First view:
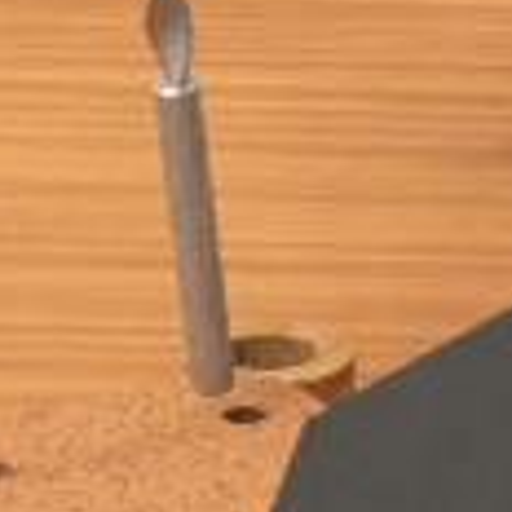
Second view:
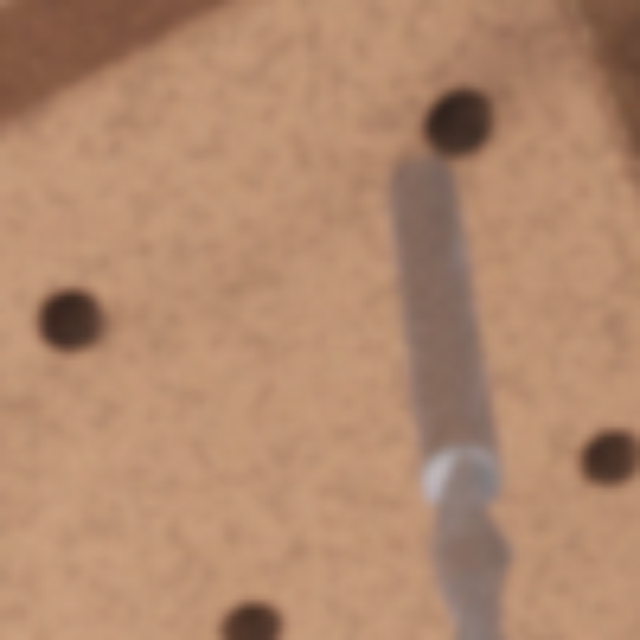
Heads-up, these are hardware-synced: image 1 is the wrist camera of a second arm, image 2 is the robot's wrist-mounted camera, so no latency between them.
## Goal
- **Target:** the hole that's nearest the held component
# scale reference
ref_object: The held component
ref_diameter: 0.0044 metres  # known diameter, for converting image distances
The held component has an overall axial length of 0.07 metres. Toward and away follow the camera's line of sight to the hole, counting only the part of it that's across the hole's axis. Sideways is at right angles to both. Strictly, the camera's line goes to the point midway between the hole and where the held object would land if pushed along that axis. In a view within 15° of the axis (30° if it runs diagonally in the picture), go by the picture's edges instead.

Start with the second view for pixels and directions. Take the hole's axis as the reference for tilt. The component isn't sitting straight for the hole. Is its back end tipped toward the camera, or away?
Away
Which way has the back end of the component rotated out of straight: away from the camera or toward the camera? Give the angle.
Away from the camera, 2°
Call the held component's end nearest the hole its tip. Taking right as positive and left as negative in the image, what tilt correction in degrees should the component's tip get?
-7°
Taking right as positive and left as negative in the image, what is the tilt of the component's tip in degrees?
7°
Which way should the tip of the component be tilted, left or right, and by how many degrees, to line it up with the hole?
Left, 7 degrees
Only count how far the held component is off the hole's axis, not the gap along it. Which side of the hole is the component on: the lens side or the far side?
the far side
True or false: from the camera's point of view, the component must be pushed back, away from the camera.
False
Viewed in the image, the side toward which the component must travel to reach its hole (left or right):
Right
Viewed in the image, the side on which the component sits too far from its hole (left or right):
Left
